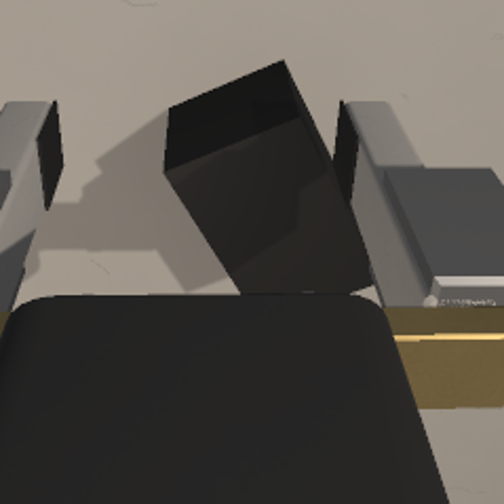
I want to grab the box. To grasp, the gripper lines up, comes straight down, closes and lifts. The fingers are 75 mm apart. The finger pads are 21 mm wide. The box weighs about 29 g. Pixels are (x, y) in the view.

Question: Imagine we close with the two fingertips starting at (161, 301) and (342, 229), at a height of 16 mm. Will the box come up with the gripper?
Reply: No.
